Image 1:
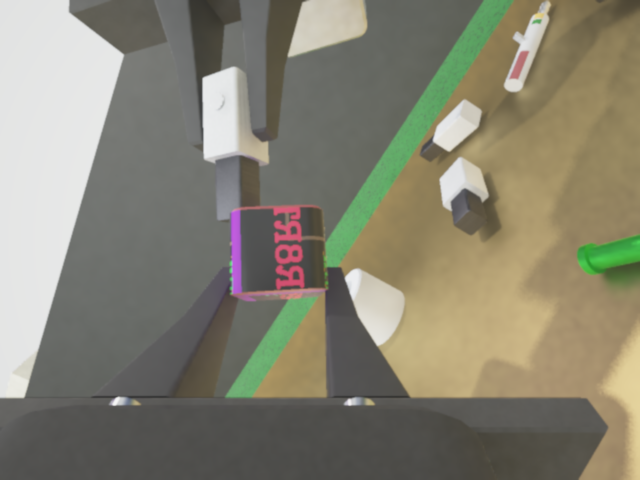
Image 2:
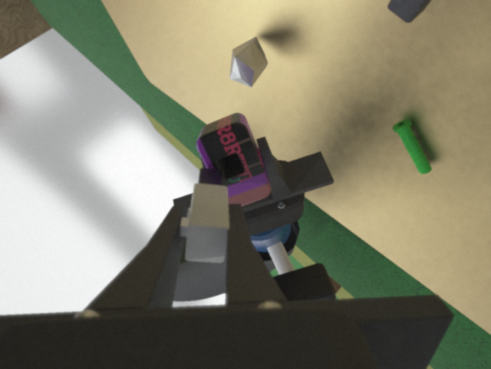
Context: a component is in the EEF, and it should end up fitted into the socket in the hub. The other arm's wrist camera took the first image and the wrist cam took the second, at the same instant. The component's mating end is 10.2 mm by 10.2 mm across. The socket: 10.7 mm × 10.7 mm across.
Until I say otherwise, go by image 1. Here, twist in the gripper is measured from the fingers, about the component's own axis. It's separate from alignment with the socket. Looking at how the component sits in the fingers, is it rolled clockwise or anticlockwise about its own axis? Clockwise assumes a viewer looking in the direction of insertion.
clockwise
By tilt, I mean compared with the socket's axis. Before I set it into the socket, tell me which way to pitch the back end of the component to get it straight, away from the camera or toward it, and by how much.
Away from the camera by 7°
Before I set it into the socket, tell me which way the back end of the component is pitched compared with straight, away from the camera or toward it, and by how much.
Toward the camera by 7°
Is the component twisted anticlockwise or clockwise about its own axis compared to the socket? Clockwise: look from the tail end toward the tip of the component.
clockwise
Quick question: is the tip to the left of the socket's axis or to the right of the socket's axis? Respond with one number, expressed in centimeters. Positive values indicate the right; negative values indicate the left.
-1.1
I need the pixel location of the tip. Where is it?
[239, 220]
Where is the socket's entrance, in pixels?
[274, 226]
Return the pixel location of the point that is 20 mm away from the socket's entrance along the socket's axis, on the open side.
[272, 166]
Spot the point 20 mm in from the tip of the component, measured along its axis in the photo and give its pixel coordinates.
[237, 156]
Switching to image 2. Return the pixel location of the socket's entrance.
[230, 166]
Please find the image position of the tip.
[210, 177]
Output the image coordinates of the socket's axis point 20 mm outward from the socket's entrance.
[229, 185]
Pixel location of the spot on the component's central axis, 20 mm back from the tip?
[208, 203]
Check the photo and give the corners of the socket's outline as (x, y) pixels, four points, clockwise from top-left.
[215, 160], [236, 152], [245, 172], [224, 180]
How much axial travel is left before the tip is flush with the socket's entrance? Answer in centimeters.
0.2 cm
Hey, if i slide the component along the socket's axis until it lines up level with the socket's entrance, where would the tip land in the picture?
[210, 175]
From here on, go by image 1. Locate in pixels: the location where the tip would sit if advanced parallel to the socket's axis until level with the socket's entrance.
[239, 227]
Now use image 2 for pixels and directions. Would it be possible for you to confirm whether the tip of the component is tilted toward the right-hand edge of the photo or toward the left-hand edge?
It is tilted toward the left-hand edge.
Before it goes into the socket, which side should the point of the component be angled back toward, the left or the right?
It should be angled back toward the right.
